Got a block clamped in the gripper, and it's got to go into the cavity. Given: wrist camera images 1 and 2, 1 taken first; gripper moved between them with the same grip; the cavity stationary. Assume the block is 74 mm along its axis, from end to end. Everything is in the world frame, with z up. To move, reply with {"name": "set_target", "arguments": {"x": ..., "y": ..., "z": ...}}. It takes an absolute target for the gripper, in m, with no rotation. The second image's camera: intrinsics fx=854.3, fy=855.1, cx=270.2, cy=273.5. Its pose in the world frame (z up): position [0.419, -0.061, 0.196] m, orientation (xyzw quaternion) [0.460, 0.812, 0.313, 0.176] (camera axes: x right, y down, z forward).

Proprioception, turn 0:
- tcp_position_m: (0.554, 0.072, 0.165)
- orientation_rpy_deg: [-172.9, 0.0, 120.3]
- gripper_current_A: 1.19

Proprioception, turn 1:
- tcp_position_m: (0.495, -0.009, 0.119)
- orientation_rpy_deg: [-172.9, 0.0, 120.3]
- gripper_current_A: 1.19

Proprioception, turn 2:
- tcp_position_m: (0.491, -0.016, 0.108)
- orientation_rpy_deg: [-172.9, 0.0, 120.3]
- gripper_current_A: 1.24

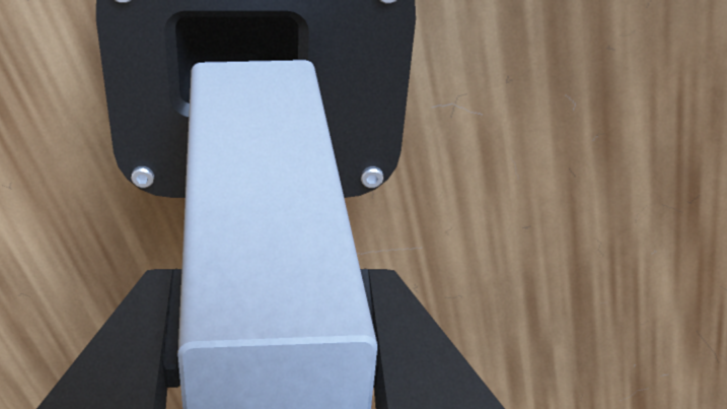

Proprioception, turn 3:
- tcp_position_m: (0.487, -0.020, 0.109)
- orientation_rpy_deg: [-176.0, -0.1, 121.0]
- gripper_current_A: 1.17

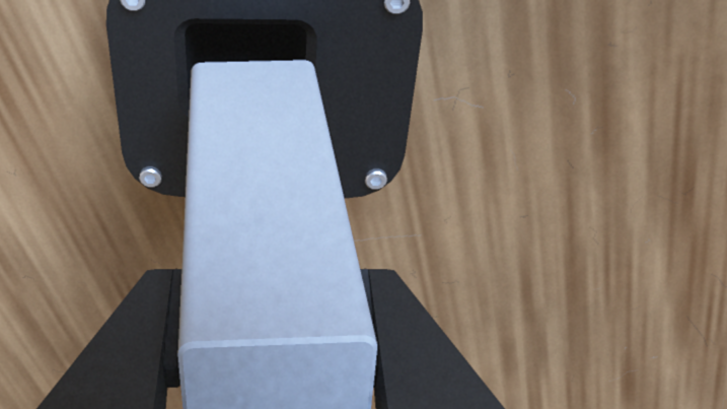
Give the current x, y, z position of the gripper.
(0.487, -0.020, 0.109)
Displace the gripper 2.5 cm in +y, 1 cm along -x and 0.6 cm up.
{"name": "set_target", "arguments": {"x": 0.477, "y": 0.005, "z": 0.115}}
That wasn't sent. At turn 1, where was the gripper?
(0.495, -0.009, 0.119)
